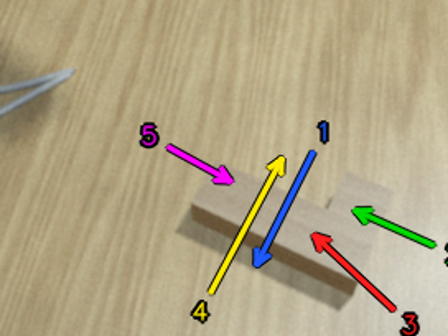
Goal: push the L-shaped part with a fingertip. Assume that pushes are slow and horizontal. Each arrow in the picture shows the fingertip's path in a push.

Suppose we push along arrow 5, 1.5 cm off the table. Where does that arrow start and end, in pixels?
From (169, 147) to (230, 180)

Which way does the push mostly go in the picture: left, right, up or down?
right

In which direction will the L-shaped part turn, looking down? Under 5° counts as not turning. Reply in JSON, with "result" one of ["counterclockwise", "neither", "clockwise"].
{"result": "neither"}
